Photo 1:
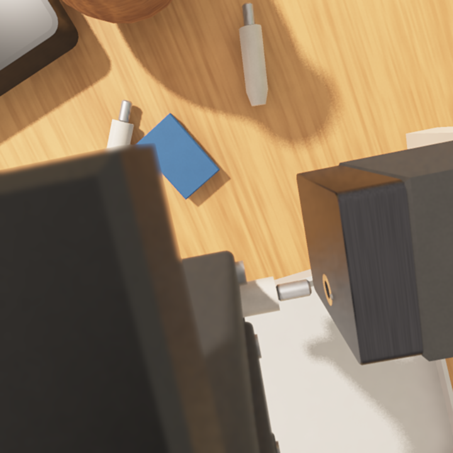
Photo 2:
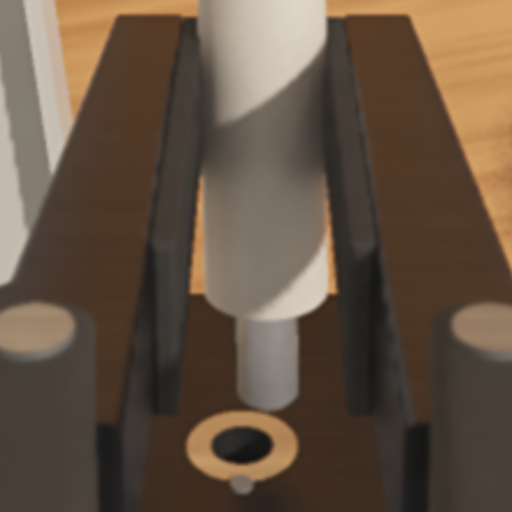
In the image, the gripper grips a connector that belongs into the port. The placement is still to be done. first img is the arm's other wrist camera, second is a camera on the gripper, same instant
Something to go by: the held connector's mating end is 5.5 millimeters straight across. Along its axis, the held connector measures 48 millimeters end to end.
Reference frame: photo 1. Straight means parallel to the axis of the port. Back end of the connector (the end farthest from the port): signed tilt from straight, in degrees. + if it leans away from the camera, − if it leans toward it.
1.5°

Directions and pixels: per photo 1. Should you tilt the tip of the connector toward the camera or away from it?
away

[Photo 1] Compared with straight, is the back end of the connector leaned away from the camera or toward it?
Away from the camera

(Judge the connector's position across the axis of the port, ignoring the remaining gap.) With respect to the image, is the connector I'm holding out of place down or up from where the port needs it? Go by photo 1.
up

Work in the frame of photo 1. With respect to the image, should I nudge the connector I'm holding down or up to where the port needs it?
down

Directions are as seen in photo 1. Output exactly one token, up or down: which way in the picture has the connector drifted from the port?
up

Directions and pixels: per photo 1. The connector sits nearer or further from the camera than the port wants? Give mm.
Nearer, 1.8 mm.

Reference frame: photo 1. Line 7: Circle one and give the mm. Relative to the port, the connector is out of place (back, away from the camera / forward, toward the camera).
Forward, toward the camera, 1.8 mm
